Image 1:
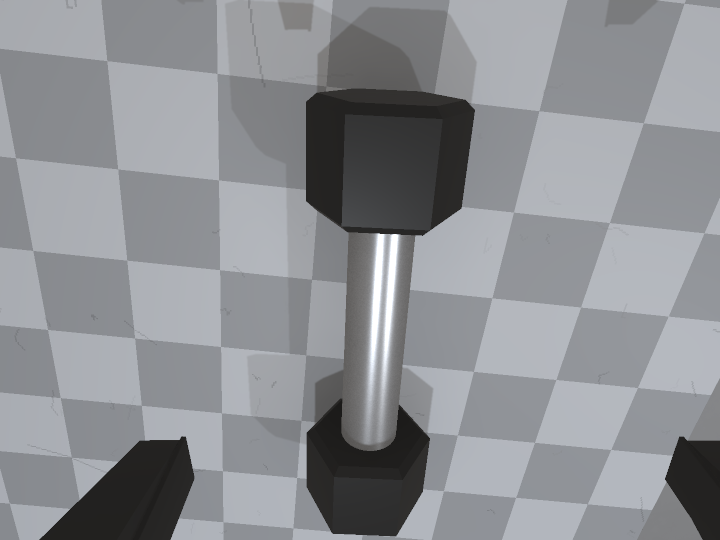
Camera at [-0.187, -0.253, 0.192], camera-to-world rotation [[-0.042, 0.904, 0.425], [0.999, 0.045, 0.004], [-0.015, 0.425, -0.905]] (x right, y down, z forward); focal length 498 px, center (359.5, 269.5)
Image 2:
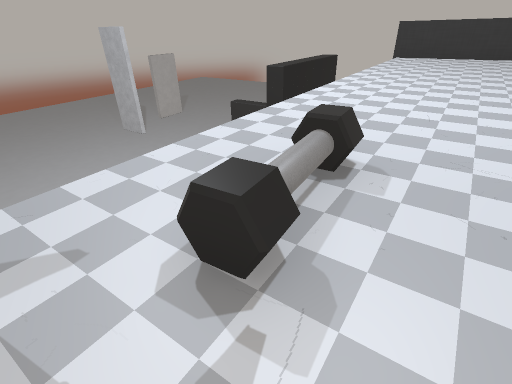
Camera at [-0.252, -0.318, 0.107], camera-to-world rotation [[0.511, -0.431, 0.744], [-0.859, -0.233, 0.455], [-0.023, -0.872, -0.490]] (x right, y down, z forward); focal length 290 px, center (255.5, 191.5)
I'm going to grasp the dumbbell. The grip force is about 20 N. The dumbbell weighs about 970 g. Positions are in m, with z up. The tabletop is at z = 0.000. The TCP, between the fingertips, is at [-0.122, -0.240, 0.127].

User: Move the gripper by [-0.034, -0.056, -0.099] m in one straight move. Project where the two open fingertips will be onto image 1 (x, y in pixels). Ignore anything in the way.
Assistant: [104, 139] and [360, 136]

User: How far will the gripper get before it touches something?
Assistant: About 0.096 m
